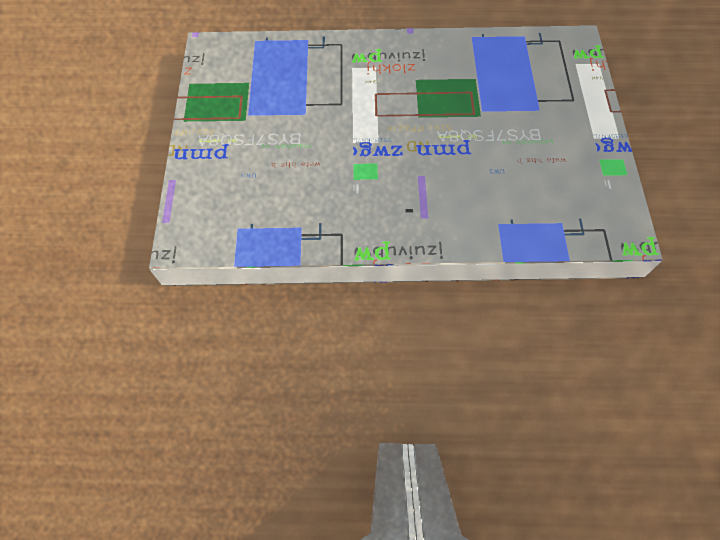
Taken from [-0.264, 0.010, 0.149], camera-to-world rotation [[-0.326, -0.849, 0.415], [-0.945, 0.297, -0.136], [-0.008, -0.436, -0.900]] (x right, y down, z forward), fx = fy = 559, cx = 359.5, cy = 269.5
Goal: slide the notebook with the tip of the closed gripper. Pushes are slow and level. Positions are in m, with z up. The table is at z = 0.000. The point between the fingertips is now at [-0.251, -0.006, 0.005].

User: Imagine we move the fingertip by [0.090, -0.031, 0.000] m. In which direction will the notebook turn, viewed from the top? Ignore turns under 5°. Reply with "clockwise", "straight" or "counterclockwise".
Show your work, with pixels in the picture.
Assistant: The push goes from [406, 461] to [394, 148].
In the picture, it goes mostly up.
The center of mass is at [397, 145].
The push's line passes through the center of mass.
Pushing up, through the center of mass, slides it with almost no turn.
Answer: straight
